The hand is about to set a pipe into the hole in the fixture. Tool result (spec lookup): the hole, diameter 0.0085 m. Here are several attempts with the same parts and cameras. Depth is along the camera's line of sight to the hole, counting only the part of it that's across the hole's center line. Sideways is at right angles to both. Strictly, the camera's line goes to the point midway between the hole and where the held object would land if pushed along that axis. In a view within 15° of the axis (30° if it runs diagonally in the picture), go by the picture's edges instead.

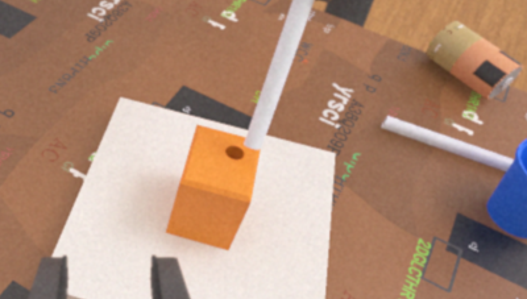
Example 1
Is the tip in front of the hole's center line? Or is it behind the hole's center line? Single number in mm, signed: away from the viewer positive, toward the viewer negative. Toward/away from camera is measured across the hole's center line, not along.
-0.2
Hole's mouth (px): (234, 152)
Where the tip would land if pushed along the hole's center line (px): (247, 157)

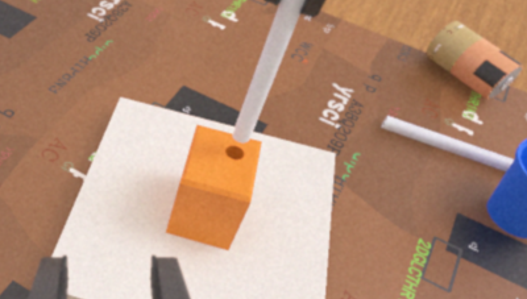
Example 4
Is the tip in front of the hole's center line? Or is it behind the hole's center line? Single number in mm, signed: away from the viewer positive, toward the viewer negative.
0.0
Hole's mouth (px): (234, 152)
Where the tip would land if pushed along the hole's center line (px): (234, 152)

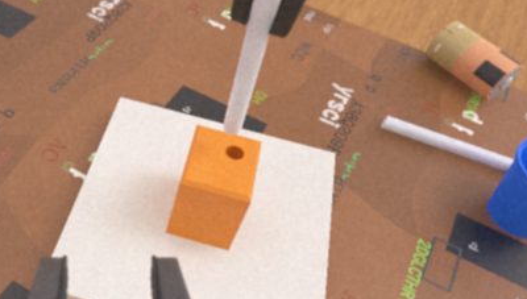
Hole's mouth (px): (234, 152)
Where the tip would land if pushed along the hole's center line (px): (224, 149)

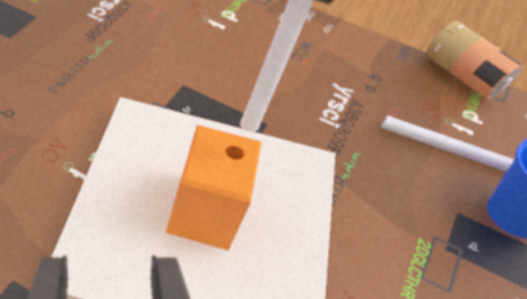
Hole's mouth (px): (234, 152)
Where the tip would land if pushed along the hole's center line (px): (238, 153)

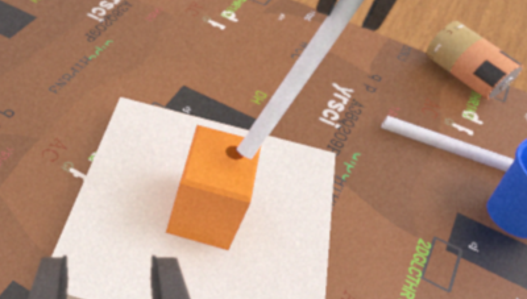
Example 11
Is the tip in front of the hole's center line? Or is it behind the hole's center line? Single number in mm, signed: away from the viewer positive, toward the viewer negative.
-5.7
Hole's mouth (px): (234, 152)
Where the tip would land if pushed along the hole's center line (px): (240, 164)

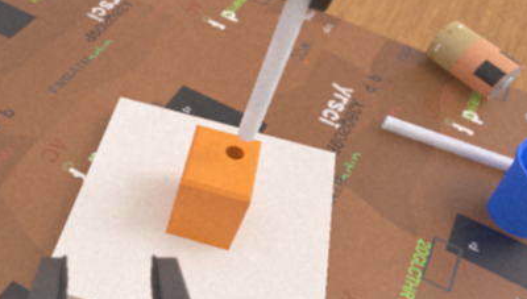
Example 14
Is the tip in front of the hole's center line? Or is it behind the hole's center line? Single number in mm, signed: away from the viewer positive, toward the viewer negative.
-3.3
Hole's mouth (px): (234, 152)
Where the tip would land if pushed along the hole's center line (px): (236, 159)

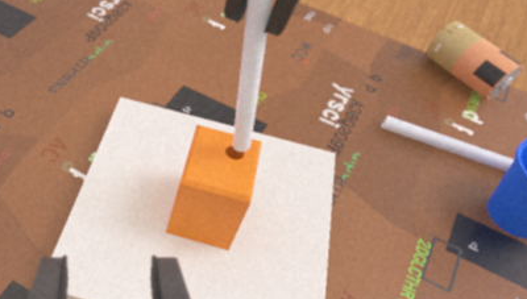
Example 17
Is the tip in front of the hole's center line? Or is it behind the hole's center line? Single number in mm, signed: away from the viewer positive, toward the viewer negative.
-0.1
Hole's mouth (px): (234, 152)
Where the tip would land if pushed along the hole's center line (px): (238, 153)
